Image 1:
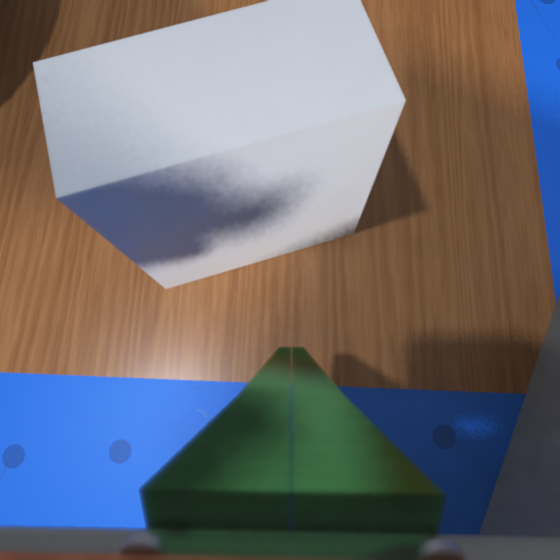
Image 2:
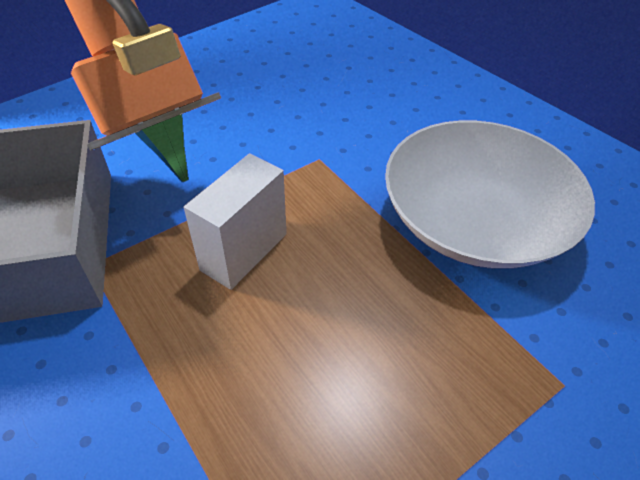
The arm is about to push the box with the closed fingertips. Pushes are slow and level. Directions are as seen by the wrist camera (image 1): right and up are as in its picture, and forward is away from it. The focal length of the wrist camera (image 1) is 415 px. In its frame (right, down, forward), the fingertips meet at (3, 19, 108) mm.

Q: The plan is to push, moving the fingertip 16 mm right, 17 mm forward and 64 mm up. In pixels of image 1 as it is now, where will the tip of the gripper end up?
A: (344, 131)

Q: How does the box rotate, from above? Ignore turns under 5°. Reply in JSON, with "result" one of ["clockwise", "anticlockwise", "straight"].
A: {"result": "anticlockwise"}

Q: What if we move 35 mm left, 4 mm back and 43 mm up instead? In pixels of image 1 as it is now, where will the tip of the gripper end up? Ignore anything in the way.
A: (153, 186)

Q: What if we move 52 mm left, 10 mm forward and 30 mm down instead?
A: (108, 453)

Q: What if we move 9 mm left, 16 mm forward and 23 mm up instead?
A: (261, 268)
